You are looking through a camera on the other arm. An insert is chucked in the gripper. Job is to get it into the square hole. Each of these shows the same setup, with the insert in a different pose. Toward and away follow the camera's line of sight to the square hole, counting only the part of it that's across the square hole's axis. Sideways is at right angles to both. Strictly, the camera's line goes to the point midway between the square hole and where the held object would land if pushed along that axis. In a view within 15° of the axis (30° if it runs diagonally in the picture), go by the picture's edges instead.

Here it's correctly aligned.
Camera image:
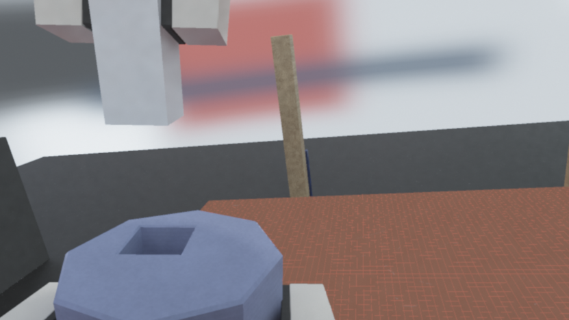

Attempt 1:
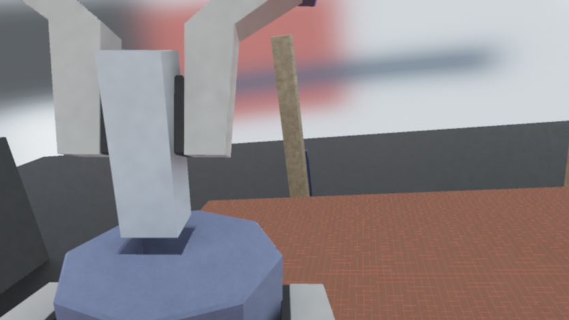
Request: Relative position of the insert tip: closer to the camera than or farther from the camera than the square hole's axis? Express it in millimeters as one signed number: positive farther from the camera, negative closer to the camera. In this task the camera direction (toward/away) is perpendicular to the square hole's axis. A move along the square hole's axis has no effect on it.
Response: 0
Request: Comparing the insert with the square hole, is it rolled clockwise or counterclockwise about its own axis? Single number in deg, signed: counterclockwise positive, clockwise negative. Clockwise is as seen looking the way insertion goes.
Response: 0
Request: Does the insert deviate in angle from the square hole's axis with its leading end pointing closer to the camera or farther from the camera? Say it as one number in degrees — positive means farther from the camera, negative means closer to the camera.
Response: 0
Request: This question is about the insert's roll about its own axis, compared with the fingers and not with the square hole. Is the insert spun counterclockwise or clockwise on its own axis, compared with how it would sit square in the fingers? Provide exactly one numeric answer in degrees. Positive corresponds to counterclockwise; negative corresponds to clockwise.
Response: -2
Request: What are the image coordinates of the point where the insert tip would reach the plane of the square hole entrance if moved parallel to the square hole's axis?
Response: (159, 238)
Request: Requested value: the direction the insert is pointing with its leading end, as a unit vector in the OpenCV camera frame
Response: [-0.01, 0.95, 0.31]

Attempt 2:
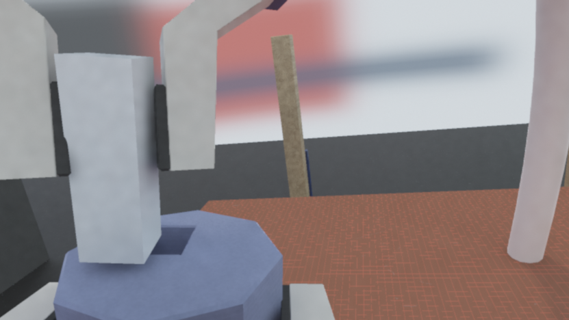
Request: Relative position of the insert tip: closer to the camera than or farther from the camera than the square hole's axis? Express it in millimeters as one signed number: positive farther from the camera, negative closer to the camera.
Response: -7
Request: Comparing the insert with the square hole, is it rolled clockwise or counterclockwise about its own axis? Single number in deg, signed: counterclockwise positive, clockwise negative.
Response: 2
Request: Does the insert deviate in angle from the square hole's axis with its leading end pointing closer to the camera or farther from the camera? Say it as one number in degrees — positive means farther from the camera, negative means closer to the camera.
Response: 1
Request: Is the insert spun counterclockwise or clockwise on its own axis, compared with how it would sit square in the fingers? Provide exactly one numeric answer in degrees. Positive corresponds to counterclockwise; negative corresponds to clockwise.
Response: -19
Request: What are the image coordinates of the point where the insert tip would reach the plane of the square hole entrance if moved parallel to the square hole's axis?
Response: (124, 258)
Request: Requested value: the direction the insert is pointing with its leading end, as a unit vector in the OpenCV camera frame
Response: [-0.07, 0.95, 0.31]

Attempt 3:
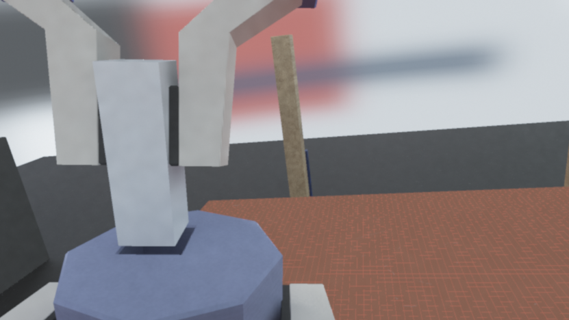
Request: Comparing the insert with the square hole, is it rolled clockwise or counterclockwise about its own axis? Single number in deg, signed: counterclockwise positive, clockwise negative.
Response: 0
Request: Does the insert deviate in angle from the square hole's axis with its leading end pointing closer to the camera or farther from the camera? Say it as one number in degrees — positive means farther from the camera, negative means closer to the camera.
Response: 0
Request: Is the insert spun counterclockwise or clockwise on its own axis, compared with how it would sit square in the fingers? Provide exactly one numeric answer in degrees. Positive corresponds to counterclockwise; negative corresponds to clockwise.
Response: 0
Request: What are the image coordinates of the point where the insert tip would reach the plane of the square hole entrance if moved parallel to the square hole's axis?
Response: (156, 238)
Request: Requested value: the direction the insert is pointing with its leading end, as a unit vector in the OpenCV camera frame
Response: [-0.02, 0.95, 0.31]

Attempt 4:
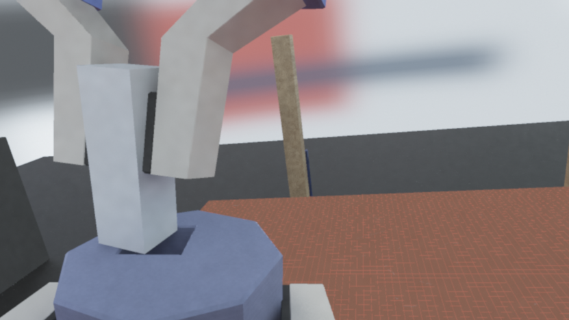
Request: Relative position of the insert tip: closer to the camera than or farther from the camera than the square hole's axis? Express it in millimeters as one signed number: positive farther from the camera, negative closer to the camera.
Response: 2
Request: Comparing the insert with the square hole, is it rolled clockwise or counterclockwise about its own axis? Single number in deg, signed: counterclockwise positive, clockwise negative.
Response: -19
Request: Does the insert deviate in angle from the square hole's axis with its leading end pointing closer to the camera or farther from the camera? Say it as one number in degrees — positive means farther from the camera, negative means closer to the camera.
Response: 1
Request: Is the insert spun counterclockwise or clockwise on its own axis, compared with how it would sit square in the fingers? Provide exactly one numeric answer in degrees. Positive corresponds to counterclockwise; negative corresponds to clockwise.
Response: 0
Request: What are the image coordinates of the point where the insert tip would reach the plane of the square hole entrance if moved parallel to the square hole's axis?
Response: (139, 237)
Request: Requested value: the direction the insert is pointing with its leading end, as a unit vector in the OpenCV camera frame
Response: [-0.05, 0.95, 0.32]

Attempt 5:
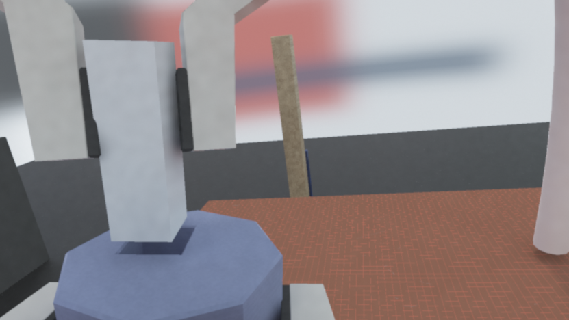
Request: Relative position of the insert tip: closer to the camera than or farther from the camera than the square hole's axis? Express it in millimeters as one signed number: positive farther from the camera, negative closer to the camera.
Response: -5
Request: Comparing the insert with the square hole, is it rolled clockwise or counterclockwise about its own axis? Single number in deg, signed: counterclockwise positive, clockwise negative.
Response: 0
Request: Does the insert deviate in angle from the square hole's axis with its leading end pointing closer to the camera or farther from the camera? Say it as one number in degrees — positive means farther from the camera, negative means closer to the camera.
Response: 0
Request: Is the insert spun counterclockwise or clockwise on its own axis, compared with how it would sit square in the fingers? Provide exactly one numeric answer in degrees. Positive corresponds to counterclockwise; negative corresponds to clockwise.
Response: -19
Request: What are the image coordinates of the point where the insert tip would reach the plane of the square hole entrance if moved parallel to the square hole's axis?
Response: (153, 248)
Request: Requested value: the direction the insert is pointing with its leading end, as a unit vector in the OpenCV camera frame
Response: [-0.02, 0.95, 0.31]

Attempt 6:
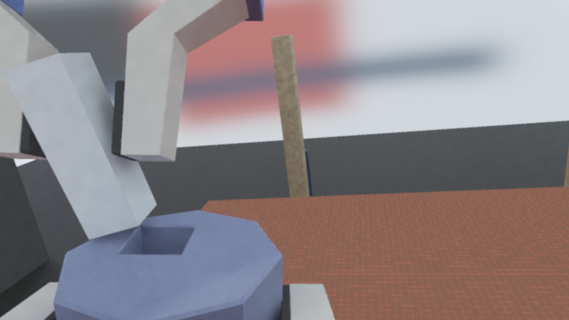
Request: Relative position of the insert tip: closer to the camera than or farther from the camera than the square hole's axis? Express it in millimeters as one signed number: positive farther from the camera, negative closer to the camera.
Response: 7
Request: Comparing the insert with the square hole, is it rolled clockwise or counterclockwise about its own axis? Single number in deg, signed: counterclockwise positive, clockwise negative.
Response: -1
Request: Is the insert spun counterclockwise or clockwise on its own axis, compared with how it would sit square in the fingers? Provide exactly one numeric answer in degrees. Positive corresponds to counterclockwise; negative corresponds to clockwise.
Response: 0
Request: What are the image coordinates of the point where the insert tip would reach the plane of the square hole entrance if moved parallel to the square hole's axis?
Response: (126, 230)
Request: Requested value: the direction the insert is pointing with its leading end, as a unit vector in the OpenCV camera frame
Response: [0.28, 0.91, 0.30]

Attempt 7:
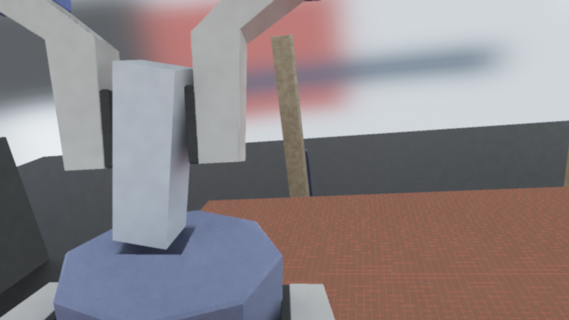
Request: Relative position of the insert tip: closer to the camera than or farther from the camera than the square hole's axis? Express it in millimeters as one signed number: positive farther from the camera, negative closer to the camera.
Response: 2
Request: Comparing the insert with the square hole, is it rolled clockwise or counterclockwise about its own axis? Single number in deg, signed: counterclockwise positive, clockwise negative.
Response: -6
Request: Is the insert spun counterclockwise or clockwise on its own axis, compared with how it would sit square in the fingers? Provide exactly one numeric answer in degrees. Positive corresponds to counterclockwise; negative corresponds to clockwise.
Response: -6
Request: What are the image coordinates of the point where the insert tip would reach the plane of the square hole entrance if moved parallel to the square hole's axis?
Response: (151, 236)
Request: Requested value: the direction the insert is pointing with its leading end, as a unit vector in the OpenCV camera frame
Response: [-0.14, 0.94, 0.30]
